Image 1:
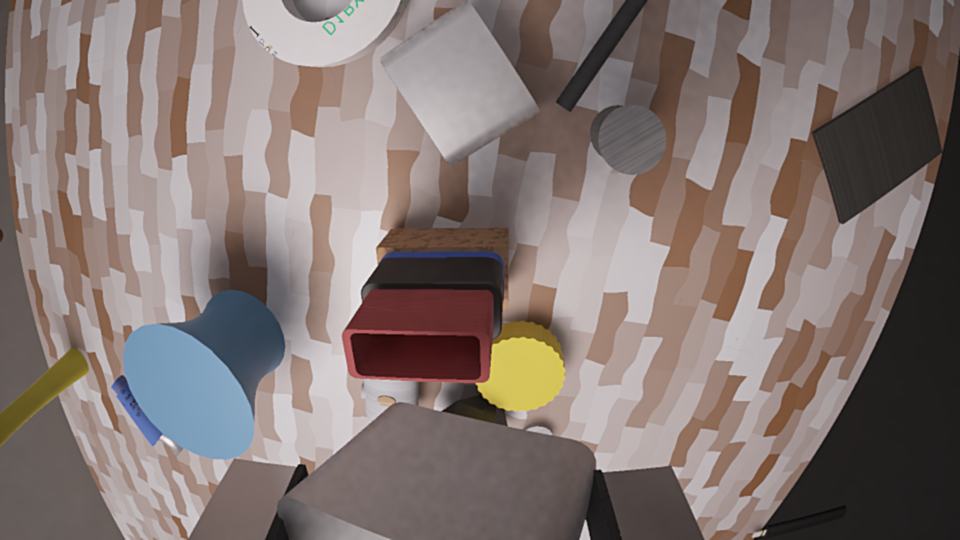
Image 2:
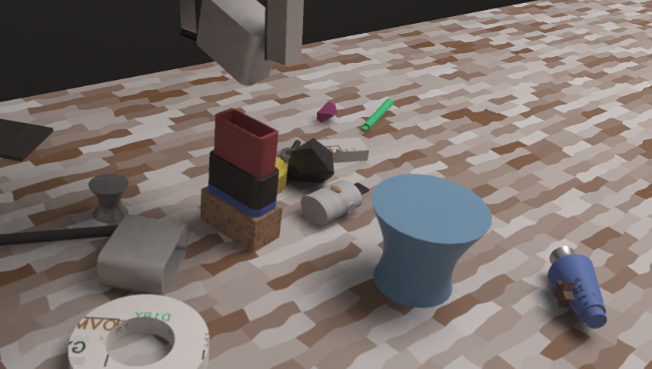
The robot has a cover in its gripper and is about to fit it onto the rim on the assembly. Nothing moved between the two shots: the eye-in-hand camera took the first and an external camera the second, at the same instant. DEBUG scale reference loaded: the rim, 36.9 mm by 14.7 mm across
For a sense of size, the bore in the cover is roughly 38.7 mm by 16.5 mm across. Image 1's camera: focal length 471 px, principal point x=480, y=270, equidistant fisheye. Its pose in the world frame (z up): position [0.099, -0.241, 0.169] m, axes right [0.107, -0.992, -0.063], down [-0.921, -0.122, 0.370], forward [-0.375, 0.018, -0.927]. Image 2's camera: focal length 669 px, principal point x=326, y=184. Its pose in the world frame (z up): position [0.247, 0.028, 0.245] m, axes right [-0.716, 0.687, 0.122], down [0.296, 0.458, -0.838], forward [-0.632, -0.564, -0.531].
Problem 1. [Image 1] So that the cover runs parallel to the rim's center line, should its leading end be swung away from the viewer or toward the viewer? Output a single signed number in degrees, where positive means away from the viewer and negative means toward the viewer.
-5
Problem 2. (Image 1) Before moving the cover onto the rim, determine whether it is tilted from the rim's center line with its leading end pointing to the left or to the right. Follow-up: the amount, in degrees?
19° right
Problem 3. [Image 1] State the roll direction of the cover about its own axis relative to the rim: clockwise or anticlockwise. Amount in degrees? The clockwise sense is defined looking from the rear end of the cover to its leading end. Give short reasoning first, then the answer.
Across its leading end, its midline runs from x=387, y=438 to x=592, y=488
Matched to the rim, that would run from x=387, y=440 to x=592, y=486
So it's rolled about 1° clockwise
Answer: 1° clockwise
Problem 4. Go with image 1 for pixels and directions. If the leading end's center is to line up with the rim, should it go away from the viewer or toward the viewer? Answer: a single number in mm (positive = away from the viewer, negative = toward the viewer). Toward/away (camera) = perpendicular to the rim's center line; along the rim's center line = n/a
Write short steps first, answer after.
Image 1: leading end at x=483, y=465, rim at x=414, y=357
Image 2: leading end at x=233, y=58, rim at x=246, y=123
Let g be the gap along the axis, d the offset away from image 1's camera, and s the offset to the right in image 1
s ≈ 19.3 mm
In image 1 it looks 16.2 mm out along the axis: 0.56 g + 0.82 d - 0.12 s = 16.2
In image 2 it looks 34.8 mm out along the axis: 0.89 g + 0.26 d + 0.38 s = 34.8
Solving: g = 30.3 mm, d = 1.9 mm
Answer: -1.9
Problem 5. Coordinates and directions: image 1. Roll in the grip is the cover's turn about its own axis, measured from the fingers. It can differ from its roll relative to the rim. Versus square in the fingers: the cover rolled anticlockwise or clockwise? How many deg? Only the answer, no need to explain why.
2° clockwise
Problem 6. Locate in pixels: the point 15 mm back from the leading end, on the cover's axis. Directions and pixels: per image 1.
x=452, y=512
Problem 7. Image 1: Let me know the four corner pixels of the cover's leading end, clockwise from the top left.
x=384, y=395, x=601, y=443, x=584, y=527, x=390, y=477
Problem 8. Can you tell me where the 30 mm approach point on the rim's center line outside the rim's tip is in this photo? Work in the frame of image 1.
x=387, y=438
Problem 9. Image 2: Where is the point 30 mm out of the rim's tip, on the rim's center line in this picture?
x=249, y=72
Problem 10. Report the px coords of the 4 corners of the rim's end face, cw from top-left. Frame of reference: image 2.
x=213, y=114, x=232, y=107, x=280, y=131, x=261, y=139
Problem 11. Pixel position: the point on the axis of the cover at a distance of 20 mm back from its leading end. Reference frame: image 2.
x=238, y=29
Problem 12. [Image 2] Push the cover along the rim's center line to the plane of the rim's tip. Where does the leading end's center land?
x=230, y=108
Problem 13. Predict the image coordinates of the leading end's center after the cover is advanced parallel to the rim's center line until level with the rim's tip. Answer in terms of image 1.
x=490, y=378
